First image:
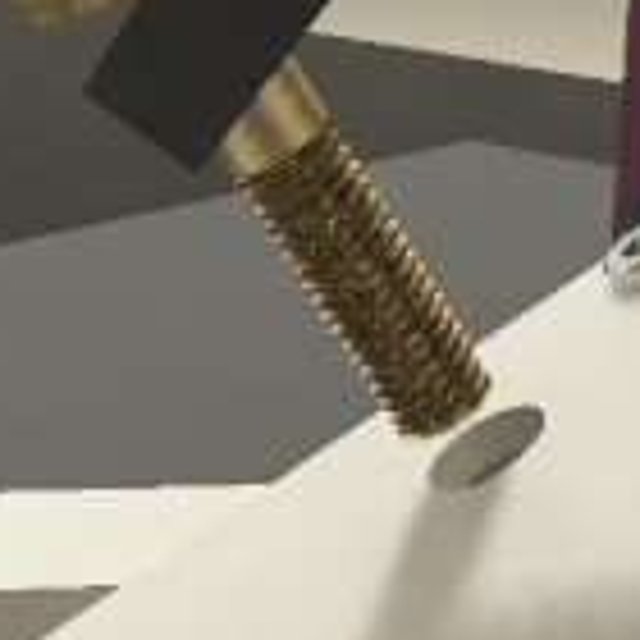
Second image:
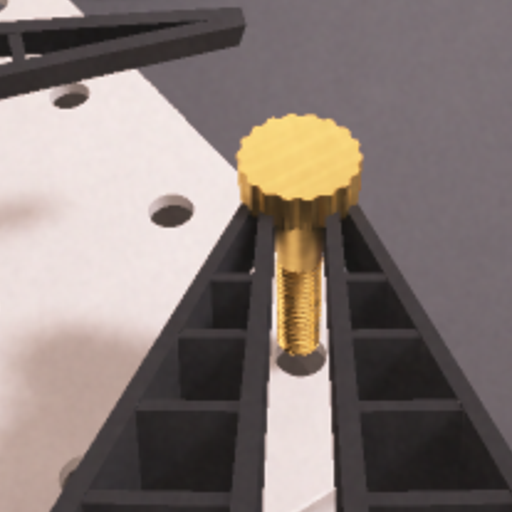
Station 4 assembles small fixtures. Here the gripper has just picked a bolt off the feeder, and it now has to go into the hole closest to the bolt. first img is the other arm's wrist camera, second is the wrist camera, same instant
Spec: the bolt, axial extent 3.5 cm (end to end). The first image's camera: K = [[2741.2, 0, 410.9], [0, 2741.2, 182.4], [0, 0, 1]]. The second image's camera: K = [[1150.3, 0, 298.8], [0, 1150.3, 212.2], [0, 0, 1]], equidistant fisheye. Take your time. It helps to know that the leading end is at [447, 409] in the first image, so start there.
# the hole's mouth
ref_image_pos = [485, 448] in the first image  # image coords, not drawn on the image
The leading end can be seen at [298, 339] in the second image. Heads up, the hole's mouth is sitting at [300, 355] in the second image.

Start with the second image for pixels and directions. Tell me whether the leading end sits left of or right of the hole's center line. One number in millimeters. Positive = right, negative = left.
-0.3
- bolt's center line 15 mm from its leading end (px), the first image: [302, 180]
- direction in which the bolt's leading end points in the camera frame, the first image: [0.50, 0.81, 0.31]
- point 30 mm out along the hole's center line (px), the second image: [301, 205]
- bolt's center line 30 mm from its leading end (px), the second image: [299, 183]
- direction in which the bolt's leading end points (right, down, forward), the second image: [0.00, 0.69, 0.72]
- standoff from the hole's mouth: 3.1 mm
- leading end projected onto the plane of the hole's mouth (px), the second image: [298, 352]
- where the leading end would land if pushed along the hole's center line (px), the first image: [476, 454]
